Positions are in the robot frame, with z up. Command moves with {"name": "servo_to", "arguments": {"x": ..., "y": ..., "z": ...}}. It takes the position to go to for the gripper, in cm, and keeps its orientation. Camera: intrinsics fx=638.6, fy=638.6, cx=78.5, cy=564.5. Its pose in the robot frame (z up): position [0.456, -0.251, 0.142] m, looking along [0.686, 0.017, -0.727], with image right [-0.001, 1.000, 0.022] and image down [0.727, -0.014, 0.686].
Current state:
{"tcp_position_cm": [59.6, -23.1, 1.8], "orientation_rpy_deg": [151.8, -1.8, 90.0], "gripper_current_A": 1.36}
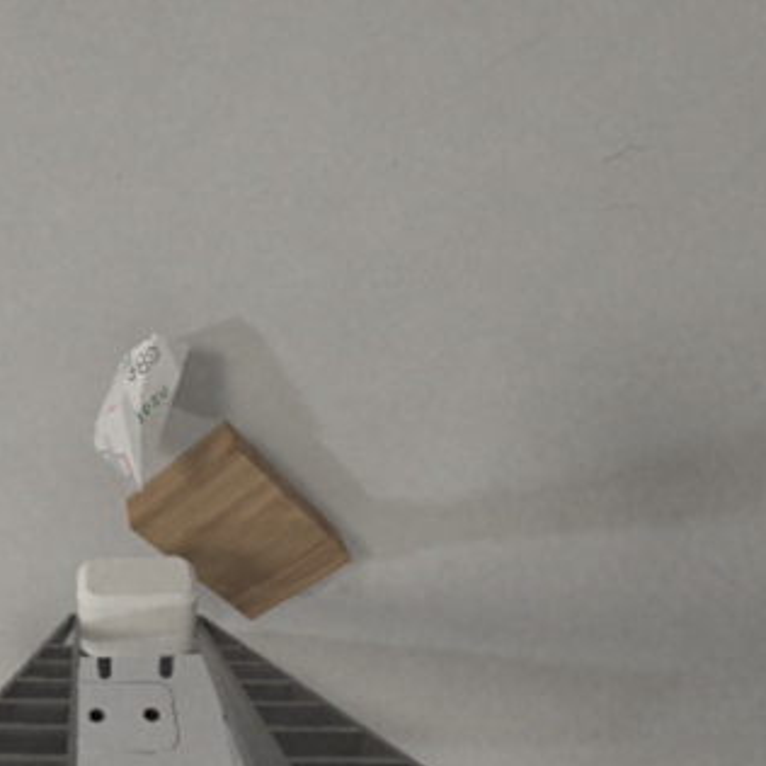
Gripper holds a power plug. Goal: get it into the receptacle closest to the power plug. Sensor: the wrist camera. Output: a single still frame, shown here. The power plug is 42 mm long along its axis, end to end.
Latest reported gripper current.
1.36 A
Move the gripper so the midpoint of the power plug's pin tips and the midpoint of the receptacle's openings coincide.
{"name": "servo_to", "arguments": {"x": 62.3, "y": -23.3, "z": 1.5}}
